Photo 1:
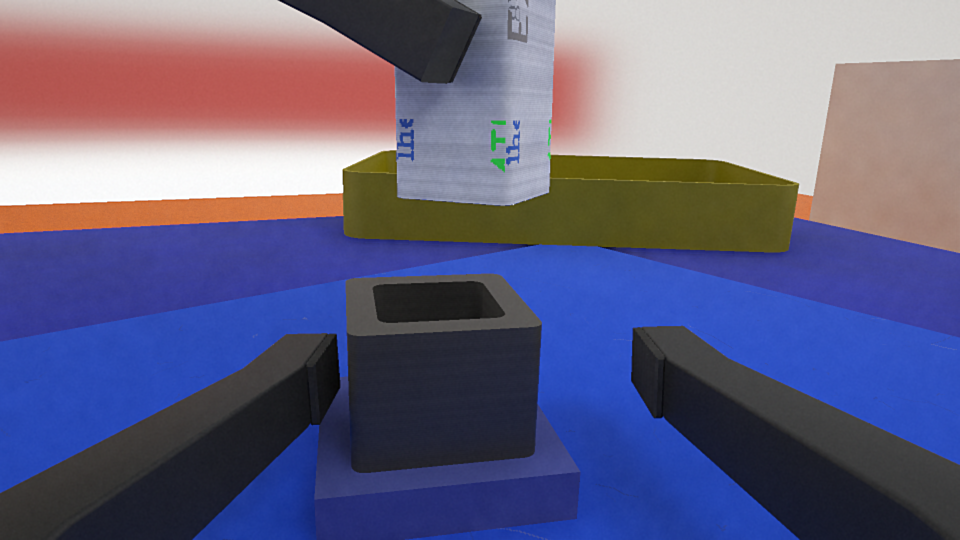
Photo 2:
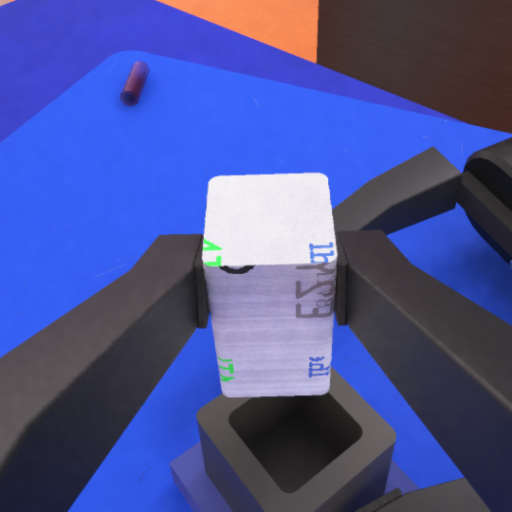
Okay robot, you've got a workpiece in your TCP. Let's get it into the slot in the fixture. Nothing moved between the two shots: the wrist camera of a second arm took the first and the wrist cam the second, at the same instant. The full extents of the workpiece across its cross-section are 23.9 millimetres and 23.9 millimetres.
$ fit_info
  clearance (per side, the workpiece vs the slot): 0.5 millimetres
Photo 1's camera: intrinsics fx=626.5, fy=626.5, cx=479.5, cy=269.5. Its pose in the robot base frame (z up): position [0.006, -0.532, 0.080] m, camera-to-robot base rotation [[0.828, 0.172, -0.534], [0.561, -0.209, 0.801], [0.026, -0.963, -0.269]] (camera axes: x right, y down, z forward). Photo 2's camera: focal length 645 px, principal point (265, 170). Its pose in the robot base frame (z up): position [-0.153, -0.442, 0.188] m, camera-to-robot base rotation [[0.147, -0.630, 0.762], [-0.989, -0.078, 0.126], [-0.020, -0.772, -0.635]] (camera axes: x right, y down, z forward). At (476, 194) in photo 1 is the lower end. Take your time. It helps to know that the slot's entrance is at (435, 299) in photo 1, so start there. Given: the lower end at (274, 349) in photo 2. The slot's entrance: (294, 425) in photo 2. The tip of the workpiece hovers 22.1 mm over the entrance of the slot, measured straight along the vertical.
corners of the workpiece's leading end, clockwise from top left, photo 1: (393, 197), (451, 185), (551, 191), (508, 206)
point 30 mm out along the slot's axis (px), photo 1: (436, 154)
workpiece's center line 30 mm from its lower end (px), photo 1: (477, 36)
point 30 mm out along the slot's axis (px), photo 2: (296, 352)
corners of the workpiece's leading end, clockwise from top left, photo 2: (225, 308), (322, 305), (330, 394), (221, 397)
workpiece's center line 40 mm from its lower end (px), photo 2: (269, 229)
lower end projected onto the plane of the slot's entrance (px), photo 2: (275, 400)
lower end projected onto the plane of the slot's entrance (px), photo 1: (473, 298)

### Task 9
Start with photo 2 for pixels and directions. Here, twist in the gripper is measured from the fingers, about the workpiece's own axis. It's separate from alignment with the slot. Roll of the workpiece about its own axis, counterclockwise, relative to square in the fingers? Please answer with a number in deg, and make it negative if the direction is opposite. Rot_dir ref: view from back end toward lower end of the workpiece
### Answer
0

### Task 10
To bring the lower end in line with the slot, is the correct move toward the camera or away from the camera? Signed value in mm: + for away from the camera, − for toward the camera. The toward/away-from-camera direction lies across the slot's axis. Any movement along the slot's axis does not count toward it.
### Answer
-6

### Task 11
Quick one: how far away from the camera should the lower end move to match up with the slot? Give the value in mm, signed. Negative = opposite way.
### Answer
-6

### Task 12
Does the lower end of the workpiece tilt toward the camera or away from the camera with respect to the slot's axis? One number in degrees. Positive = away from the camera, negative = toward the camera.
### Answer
2

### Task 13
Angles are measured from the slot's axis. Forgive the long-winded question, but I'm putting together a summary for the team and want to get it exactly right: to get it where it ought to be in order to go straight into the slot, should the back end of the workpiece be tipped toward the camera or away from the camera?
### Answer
Away

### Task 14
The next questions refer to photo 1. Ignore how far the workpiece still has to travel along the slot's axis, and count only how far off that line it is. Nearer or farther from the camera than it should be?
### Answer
farther

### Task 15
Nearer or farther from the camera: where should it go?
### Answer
nearer

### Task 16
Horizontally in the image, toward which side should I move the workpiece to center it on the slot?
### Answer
The left.
